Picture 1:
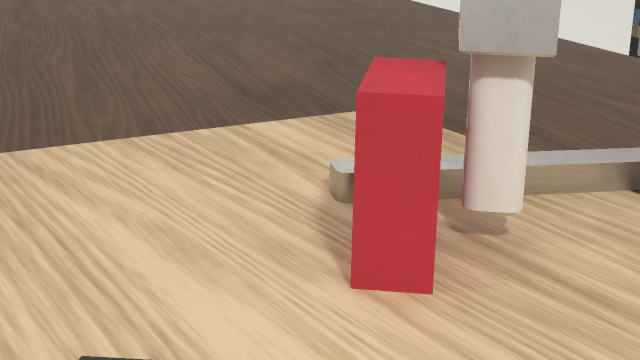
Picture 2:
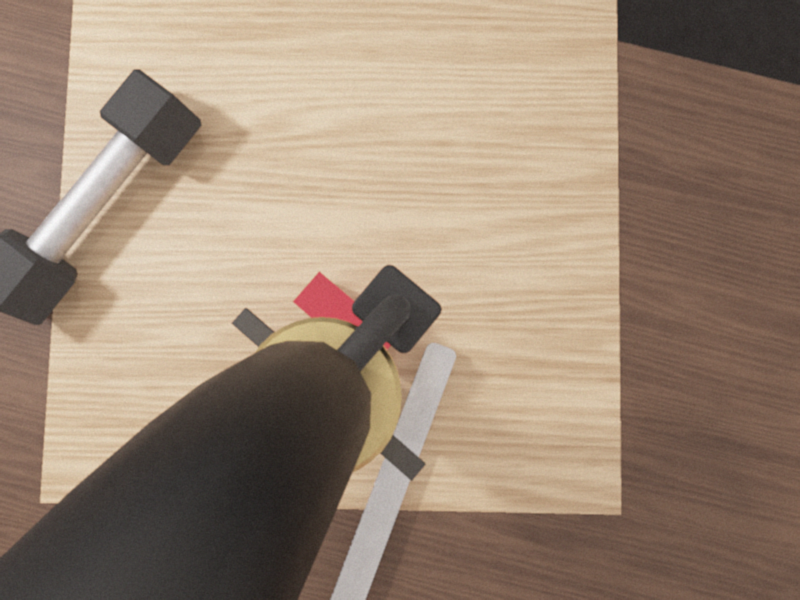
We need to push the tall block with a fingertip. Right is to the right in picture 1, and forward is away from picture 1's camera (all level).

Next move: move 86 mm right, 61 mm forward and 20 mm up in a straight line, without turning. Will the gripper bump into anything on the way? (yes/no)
no
